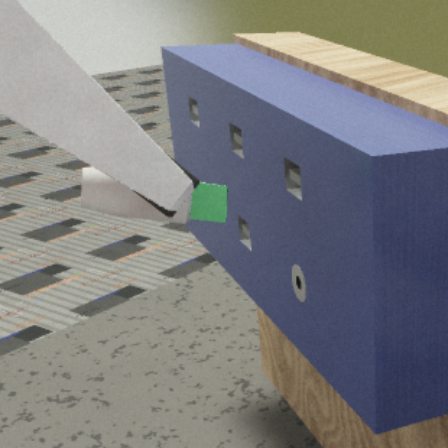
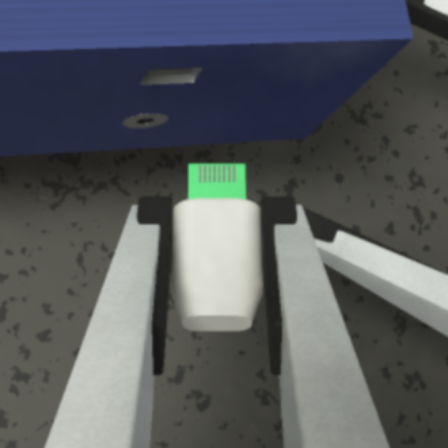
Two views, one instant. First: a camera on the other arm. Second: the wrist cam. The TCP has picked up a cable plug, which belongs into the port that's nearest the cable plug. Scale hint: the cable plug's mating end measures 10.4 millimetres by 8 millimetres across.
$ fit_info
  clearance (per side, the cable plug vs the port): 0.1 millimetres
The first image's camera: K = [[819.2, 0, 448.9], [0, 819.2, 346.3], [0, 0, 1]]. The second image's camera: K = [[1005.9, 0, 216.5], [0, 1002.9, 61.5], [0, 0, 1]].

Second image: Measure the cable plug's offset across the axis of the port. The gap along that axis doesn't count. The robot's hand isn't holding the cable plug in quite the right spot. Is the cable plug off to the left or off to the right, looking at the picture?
It's off to the right.
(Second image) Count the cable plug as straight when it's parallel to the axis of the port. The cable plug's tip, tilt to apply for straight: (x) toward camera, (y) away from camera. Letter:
x
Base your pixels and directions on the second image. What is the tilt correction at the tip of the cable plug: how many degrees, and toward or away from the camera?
14° toward the camera
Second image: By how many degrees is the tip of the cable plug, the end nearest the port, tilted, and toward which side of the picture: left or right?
7° to the right
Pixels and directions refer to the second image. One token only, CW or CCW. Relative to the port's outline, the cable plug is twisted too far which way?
CCW
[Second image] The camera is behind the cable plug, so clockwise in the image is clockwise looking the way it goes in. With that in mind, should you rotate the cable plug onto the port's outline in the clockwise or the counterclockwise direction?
Rotate it in the clockwise direction.
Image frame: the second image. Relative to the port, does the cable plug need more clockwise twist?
Yes.
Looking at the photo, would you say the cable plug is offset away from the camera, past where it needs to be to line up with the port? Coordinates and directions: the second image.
Yes
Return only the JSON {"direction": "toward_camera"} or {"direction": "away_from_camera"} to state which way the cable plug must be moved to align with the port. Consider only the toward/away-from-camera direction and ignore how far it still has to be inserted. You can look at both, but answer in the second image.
{"direction": "toward_camera"}
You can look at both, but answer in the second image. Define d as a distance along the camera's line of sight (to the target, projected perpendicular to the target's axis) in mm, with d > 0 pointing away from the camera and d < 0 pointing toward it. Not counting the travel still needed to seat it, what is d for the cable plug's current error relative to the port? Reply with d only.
3.5
